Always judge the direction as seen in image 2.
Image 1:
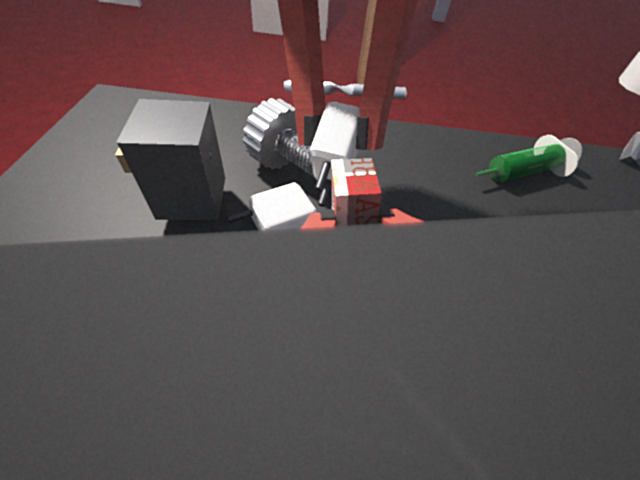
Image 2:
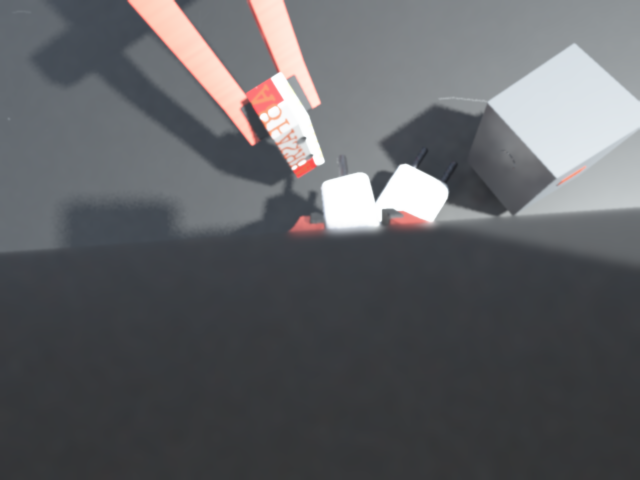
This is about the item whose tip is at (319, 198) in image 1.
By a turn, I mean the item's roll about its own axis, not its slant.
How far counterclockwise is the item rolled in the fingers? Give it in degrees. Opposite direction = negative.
15
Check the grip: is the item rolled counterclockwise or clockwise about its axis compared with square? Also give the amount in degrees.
15° counterclockwise
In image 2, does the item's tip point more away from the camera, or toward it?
Away
